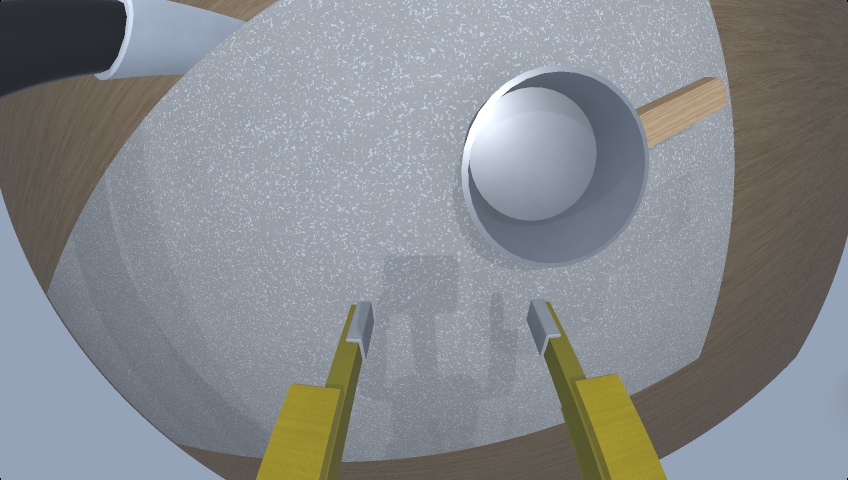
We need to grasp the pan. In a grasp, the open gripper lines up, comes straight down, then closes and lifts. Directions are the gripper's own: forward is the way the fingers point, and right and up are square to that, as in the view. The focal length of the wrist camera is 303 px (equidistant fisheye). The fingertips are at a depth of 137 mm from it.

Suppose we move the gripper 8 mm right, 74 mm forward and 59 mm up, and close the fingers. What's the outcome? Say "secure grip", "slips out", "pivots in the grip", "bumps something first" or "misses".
secure grip

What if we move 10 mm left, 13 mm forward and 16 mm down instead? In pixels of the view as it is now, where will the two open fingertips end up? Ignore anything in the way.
(362, 319) and (500, 318)

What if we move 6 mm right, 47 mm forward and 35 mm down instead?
(399, 307) and (510, 305)

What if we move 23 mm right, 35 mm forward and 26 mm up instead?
(422, 230) and (556, 230)

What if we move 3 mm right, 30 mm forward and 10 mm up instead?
(385, 261) and (521, 259)

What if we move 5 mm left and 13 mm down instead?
(366, 332) and (514, 330)

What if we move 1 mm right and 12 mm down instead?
(377, 330) and (525, 327)

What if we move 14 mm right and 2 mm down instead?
(403, 315) and (554, 310)

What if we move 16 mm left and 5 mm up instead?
(339, 303) and (497, 303)
